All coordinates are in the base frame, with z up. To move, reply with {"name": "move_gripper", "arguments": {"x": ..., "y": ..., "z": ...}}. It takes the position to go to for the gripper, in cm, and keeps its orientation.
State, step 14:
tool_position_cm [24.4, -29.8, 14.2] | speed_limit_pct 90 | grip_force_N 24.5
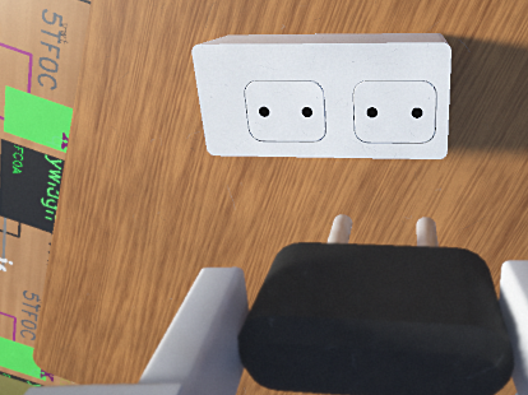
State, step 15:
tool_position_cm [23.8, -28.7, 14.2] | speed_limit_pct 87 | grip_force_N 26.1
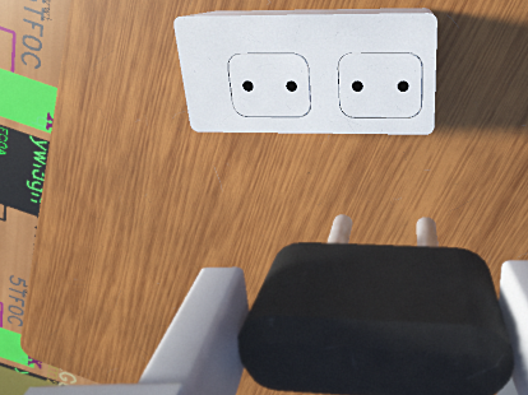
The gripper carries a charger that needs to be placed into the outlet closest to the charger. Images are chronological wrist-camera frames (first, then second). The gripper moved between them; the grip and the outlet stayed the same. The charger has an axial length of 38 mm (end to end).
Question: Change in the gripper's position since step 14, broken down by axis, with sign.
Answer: [-0.6, 1.1, 0.0]
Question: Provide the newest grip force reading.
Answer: 26.1 N
